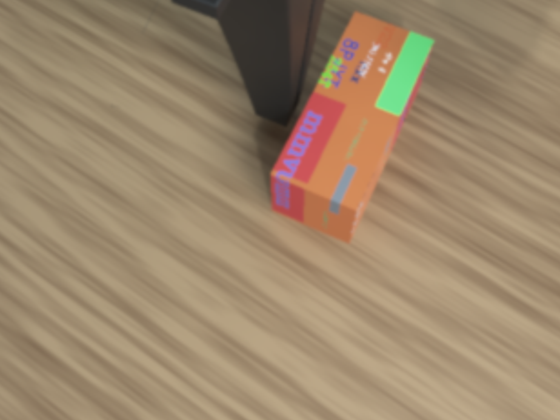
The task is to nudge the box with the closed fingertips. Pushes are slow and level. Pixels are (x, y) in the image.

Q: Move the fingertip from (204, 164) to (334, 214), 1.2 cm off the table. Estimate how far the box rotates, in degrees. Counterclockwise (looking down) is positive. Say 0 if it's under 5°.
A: 36
